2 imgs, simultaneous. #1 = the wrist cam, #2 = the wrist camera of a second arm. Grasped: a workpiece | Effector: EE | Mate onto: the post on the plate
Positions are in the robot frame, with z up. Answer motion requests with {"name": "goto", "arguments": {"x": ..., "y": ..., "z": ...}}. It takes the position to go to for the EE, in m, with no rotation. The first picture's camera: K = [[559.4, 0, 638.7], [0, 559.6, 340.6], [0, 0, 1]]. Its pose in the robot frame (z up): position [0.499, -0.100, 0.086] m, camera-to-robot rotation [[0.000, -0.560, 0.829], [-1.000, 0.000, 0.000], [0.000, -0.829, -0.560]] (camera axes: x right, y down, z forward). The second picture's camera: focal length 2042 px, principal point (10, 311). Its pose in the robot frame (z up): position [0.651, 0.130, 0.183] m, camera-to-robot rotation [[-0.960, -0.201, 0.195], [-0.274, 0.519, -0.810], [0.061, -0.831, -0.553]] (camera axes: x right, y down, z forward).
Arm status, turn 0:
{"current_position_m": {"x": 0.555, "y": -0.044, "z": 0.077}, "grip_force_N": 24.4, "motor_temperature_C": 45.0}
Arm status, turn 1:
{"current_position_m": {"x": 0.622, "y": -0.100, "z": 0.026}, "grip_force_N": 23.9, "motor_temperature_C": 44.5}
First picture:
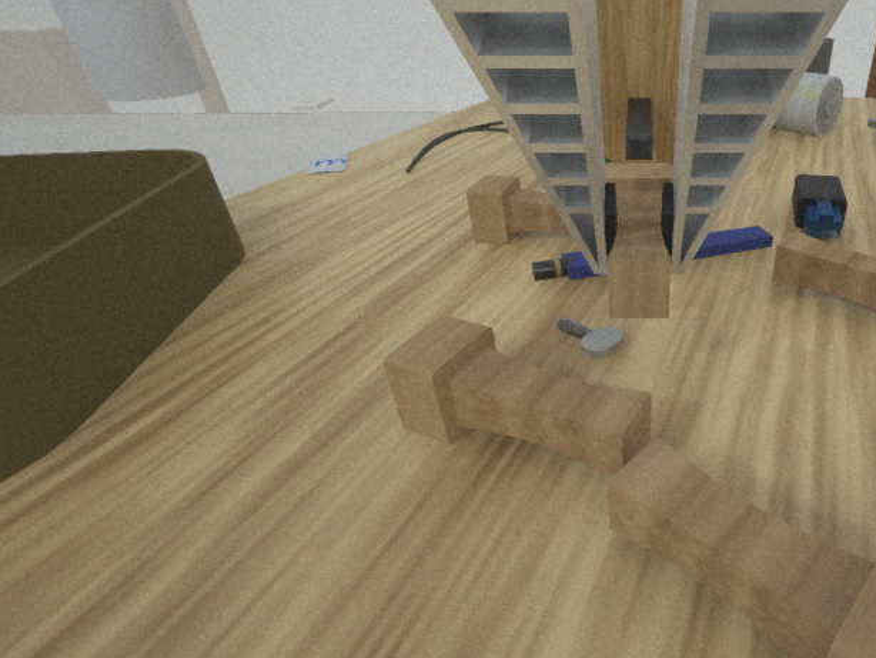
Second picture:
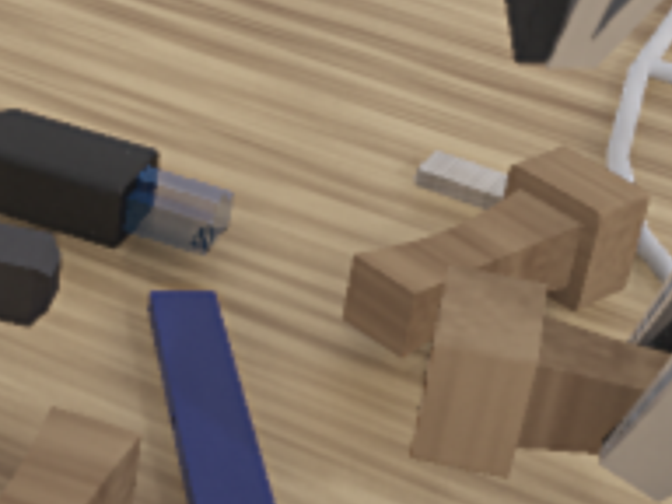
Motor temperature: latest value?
44.5 C
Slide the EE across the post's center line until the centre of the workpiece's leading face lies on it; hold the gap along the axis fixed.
{"name": "goto", "arguments": {"x": 0.622, "y": -0.100, "z": 0.026}}
